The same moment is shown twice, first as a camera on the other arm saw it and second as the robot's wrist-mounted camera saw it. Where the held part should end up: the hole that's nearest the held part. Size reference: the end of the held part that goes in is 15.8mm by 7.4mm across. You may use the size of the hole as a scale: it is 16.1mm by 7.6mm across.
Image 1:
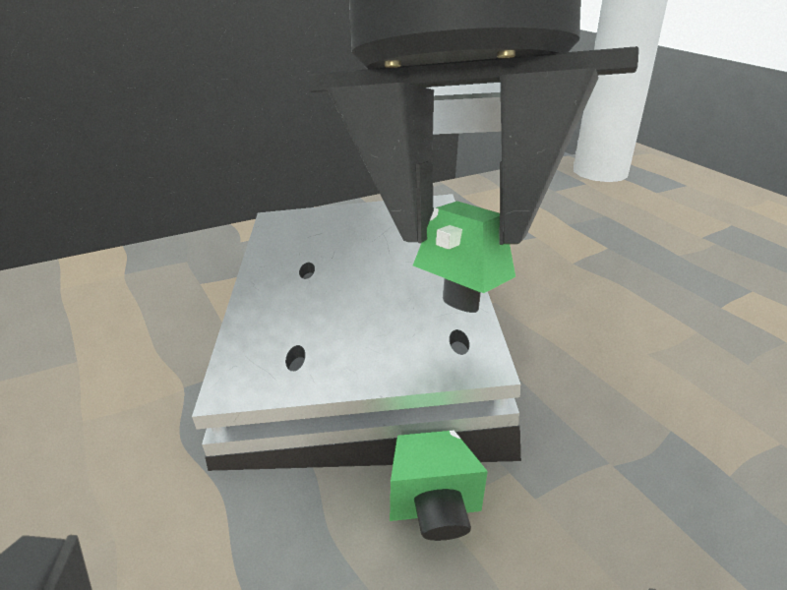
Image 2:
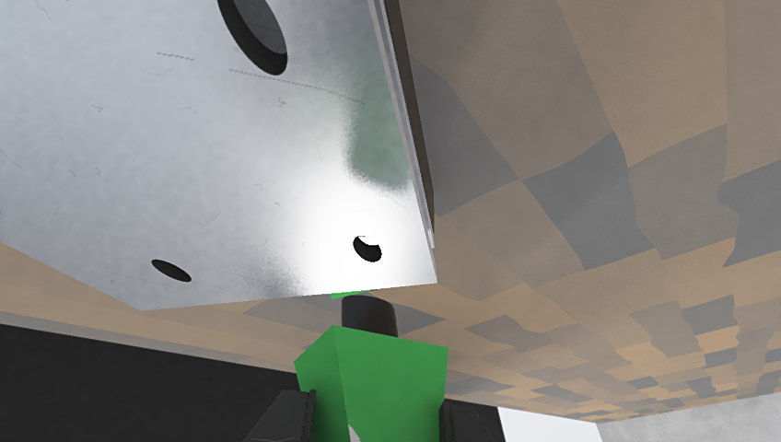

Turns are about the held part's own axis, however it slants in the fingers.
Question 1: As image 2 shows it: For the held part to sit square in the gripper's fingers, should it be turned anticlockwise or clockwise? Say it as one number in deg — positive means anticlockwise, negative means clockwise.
24
